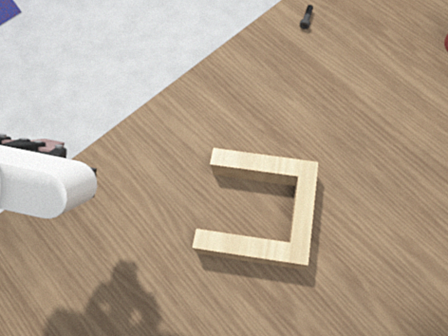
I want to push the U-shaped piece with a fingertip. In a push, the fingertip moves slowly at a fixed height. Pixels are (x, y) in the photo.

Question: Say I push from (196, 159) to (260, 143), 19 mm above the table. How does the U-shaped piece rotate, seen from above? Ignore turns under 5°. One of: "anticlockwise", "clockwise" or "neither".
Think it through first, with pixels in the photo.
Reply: In the photo, it goes mostly right.
The center of mass is at (268, 209).
The push's line passes above the center of mass.
Pushing right, above the center of mass, turns it clockwise.
Answer: clockwise
